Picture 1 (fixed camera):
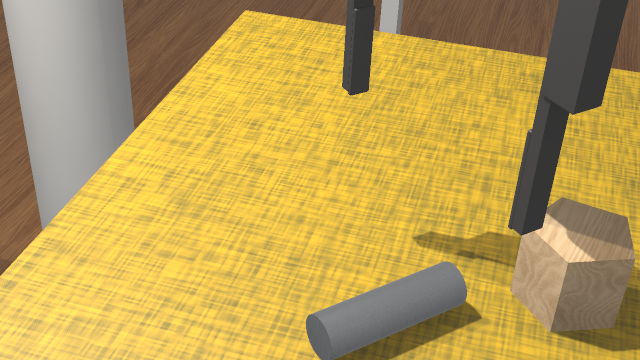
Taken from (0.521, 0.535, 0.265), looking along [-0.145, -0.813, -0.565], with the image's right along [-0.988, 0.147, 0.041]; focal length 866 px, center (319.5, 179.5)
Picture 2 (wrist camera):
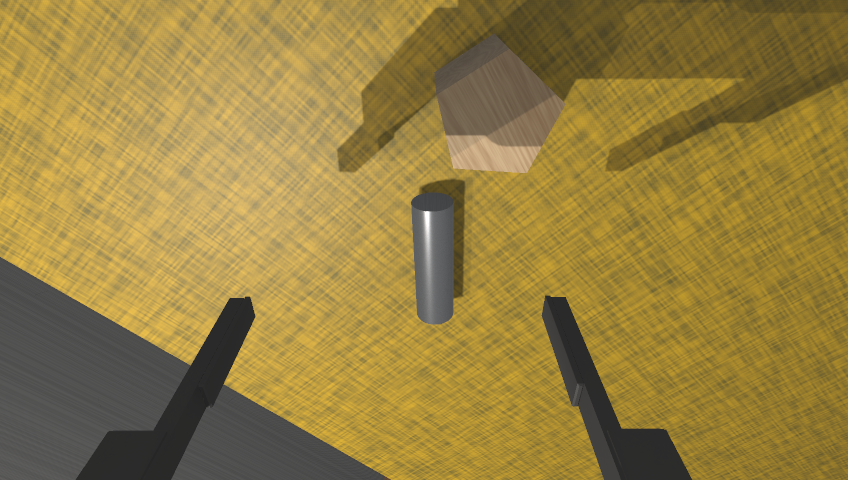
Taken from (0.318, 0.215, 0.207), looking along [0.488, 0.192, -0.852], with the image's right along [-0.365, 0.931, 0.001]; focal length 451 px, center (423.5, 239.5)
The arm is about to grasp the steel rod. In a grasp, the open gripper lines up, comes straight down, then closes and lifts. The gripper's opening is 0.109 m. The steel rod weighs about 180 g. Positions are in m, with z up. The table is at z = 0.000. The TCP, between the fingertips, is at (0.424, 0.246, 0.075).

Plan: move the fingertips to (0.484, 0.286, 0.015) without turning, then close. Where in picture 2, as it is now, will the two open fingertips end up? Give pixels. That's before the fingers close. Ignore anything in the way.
(337, 333) and (528, 332)

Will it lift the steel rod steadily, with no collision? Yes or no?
No

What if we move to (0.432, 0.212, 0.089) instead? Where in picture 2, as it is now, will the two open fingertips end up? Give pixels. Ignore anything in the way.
(136, 319) and (452, 318)

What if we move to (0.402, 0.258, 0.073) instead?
(298, 267) and (599, 266)

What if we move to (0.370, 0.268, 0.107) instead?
(333, 263) and (741, 261)

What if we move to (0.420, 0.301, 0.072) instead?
(393, 332) and (665, 331)

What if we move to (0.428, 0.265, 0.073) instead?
(302, 324) and (580, 323)

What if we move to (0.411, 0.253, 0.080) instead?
(275, 295) and (581, 294)

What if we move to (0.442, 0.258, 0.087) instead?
(264, 370) and (552, 369)

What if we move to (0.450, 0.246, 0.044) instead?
(265, 302) and (499, 302)
